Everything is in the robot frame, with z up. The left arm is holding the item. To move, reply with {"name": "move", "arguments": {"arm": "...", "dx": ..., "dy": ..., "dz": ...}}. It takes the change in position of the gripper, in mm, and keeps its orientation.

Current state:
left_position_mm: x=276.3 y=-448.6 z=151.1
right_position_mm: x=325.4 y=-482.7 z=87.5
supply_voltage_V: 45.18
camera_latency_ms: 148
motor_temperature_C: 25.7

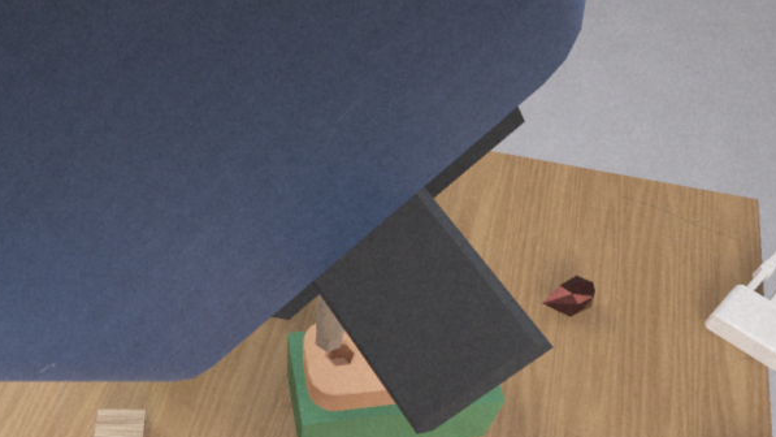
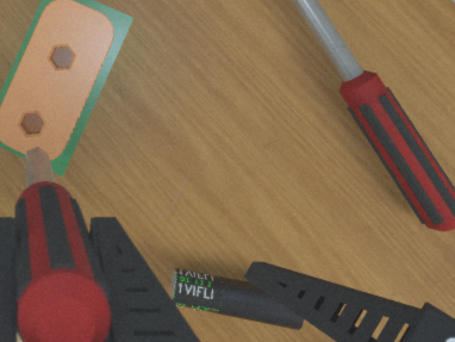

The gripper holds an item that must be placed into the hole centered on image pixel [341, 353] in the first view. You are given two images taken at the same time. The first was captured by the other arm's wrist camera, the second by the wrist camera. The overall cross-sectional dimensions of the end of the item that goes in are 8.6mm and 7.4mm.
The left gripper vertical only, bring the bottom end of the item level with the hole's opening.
{"name": "move", "arguments": {"arm": "left", "dx": 0.0, "dy": 0.0, "dz": -23.0}}
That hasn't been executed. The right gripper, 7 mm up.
{"name": "move", "arguments": {"arm": "right", "dx": 0.0, "dy": 0.0, "dz": 7.0}}
